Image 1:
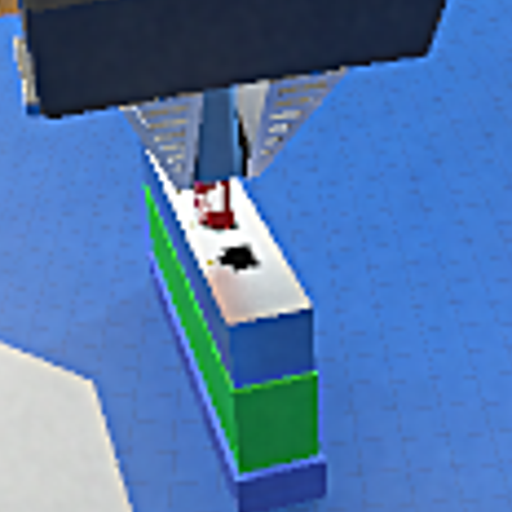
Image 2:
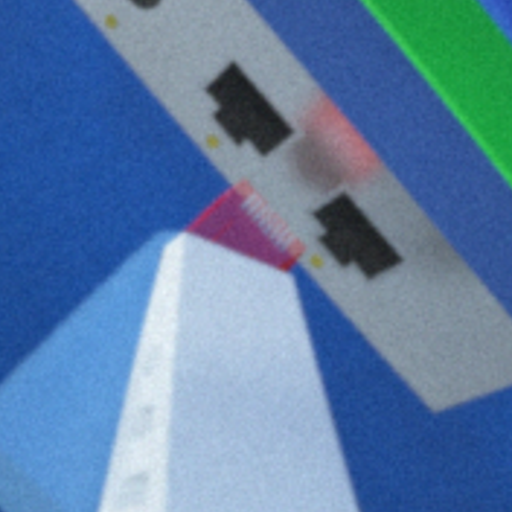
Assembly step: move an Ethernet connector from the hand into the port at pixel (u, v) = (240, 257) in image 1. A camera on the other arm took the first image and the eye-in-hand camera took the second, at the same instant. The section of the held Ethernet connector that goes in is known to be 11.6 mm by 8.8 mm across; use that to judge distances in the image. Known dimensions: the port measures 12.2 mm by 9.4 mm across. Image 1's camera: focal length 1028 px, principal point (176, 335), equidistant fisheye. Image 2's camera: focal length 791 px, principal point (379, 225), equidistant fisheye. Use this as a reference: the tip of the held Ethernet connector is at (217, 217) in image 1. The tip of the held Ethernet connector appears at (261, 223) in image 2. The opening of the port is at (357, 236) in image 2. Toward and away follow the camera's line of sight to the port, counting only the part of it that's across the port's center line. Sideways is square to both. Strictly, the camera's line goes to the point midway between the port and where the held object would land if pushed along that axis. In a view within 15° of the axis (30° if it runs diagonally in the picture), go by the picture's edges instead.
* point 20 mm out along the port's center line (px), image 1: (235, 193)
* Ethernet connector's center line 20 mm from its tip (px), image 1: (211, 153)
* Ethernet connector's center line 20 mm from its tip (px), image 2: (173, 320)
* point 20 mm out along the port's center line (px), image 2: (285, 331)
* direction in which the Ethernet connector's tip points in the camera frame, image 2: [0.38, -0.53, 0.76]
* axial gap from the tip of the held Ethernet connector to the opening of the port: 8.1 mm
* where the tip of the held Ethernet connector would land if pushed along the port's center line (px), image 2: (292, 191)
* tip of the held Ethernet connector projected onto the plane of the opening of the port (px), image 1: (219, 242)
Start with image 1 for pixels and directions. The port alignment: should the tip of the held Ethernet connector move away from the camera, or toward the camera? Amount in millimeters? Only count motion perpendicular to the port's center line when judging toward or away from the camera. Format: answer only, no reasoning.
toward, 9.1 mm
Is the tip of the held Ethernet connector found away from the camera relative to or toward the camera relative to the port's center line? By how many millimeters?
away, 9.1 mm
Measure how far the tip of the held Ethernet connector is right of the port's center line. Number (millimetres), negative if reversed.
-5.5
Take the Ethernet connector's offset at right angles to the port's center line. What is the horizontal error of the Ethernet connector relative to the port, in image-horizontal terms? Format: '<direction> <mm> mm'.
left 5.5 mm
